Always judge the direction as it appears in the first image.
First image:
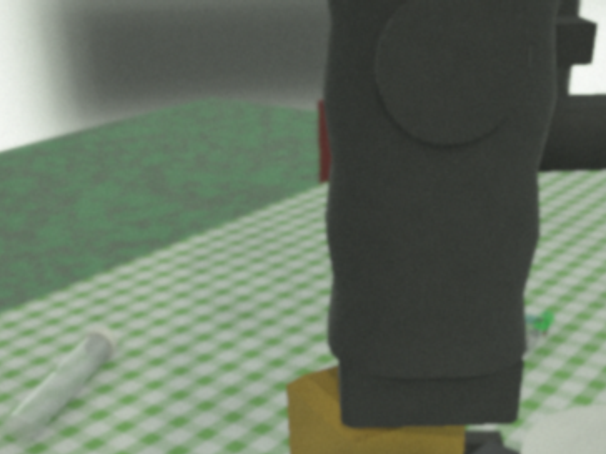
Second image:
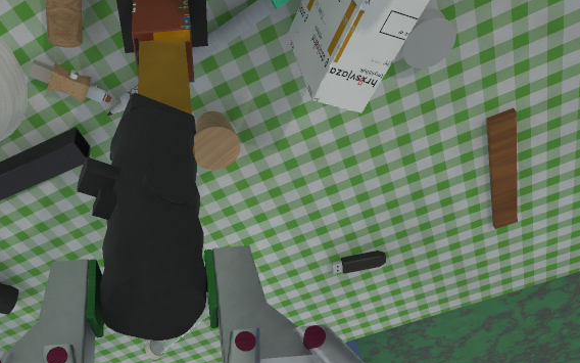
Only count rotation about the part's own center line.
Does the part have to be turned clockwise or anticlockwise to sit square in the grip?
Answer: anticlockwise
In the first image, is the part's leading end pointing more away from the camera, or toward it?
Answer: away
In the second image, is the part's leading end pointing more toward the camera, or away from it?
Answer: away
